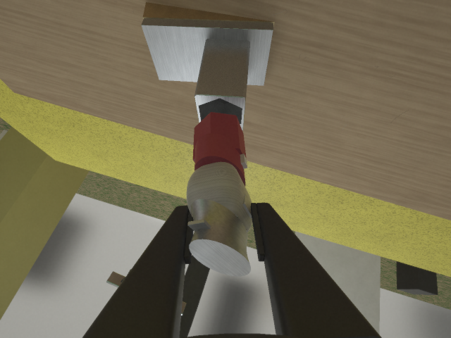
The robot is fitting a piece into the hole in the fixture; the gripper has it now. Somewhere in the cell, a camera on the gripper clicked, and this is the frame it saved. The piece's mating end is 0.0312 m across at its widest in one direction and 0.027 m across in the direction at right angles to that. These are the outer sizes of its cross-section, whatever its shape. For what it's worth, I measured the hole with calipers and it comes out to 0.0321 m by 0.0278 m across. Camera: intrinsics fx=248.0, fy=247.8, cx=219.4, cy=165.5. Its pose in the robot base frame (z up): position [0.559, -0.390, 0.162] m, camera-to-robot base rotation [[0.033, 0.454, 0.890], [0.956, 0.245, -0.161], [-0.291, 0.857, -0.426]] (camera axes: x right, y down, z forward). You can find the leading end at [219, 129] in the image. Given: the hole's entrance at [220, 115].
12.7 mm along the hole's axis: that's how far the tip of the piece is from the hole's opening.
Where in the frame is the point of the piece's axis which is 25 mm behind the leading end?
[220, 160]
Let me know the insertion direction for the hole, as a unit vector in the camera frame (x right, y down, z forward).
[0.11, -0.89, 0.45]
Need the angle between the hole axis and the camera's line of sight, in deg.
52
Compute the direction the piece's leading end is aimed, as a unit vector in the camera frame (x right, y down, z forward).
[-0.03, -0.80, 0.60]
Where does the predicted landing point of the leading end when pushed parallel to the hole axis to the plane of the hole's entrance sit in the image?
[221, 113]
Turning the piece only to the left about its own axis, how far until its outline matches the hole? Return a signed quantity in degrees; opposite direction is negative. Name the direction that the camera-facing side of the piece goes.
-18
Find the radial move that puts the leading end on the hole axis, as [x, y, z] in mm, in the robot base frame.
[2.1, -0.5, 0.1]
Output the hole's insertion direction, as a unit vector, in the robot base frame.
[0.00, -0.19, -0.98]
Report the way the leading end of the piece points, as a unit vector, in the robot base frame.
[0.17, -0.32, -0.93]
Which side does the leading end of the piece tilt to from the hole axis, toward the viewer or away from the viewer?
Away
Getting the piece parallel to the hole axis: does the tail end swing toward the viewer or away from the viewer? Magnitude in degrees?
11° away
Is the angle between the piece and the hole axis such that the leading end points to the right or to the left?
Left
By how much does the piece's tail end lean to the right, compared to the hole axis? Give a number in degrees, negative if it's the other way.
7
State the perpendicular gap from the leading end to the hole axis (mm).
2
